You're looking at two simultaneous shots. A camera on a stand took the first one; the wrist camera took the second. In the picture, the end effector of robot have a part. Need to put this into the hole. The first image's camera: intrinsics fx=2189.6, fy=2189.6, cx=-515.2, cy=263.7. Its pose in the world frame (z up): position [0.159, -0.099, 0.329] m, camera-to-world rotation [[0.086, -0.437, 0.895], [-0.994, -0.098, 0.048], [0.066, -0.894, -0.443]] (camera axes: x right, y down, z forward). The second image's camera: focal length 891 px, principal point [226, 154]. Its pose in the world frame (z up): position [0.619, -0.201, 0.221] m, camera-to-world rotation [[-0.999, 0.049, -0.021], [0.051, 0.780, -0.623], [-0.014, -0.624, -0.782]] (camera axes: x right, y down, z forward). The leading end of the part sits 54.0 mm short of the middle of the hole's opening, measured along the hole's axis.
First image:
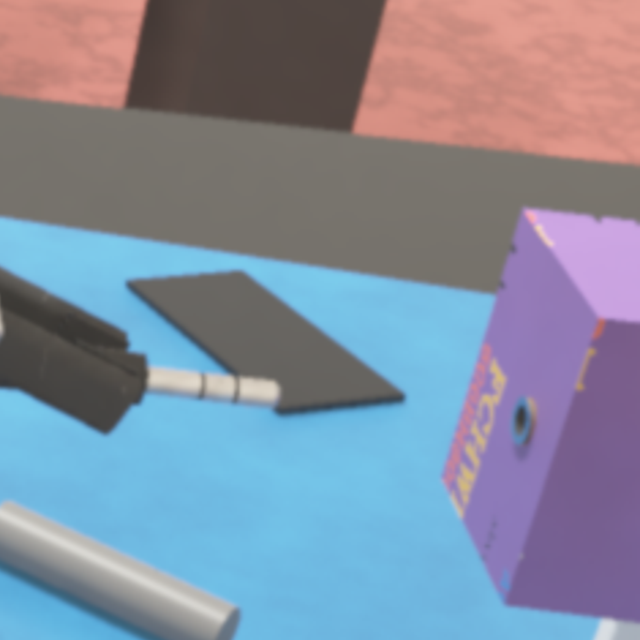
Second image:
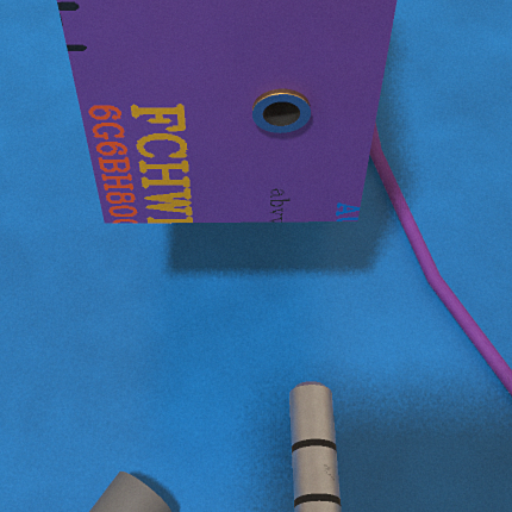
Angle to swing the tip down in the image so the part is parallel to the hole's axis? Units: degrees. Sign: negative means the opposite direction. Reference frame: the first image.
0

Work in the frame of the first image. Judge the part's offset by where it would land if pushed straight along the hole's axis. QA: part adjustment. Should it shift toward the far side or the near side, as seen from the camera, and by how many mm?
Far side, 1.8 mm

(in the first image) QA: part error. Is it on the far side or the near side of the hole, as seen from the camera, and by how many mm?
Near side, 1.8 mm

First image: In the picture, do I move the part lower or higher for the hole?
Move it higher in the picture.

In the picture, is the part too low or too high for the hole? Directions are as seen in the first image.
It's too low in the picture.

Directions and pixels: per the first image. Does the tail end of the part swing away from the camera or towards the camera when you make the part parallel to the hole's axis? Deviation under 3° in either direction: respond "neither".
neither
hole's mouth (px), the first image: [520, 420]
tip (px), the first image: [276, 396]
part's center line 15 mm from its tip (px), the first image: [208, 387]
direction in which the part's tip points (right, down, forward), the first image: [0.99, 0.12, -0.09]
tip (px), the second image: [310, 387]
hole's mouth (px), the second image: [281, 113]
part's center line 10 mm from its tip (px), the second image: [314, 454]
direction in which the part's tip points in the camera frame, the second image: [0.00, -0.78, 0.62]
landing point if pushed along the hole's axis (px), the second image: [292, 114]
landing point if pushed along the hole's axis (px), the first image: [523, 426]
